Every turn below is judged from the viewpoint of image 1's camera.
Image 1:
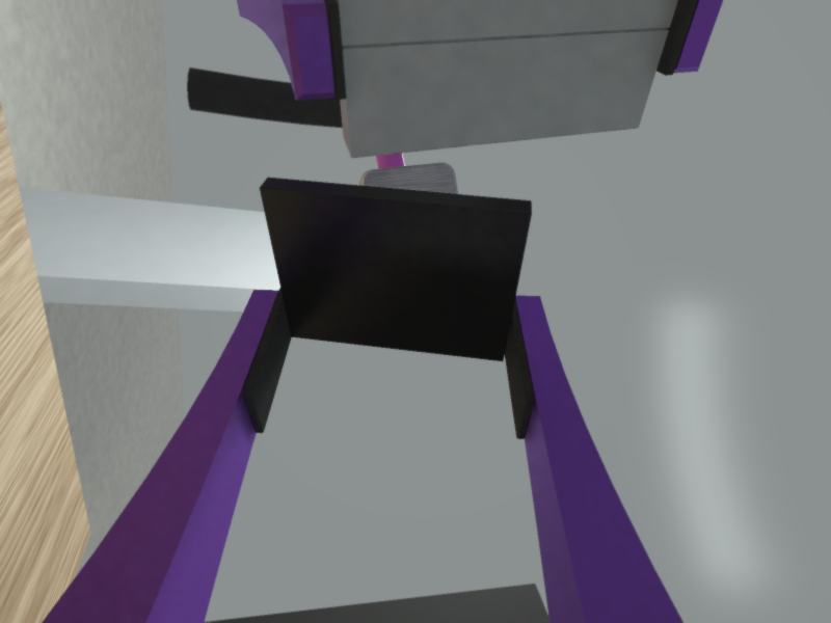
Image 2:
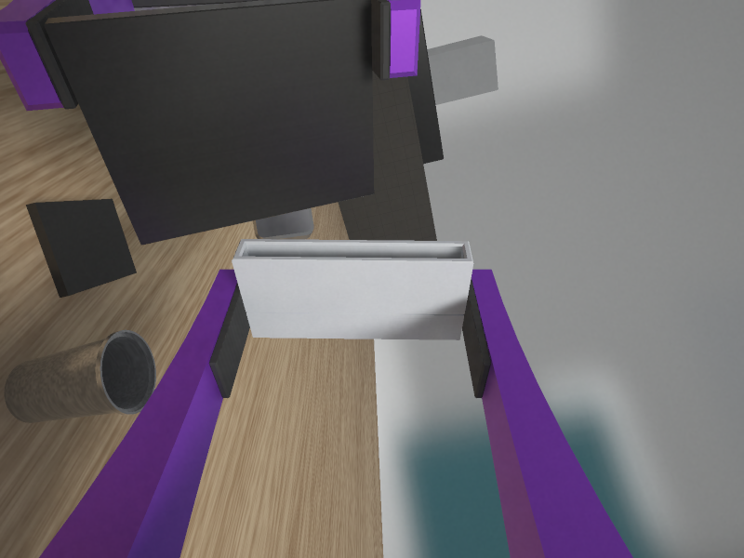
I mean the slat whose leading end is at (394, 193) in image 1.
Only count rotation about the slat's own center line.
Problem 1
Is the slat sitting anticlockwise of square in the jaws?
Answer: No
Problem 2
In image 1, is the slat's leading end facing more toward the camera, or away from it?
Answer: Toward
